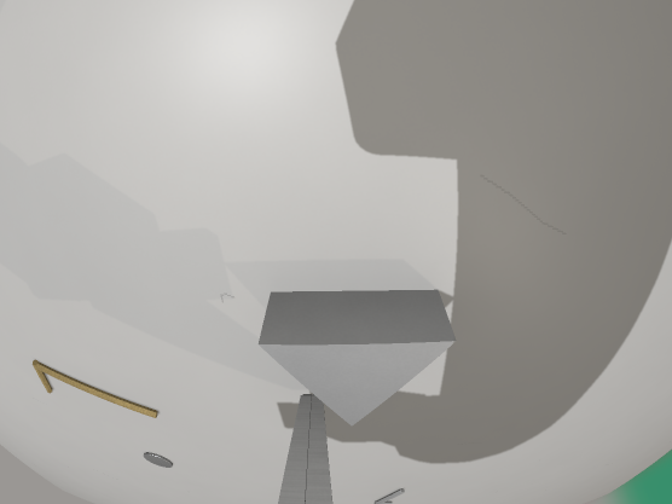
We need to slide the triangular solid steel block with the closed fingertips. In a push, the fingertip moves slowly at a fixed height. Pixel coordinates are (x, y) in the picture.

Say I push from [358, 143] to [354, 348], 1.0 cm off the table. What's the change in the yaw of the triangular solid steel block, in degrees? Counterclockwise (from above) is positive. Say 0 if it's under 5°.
0
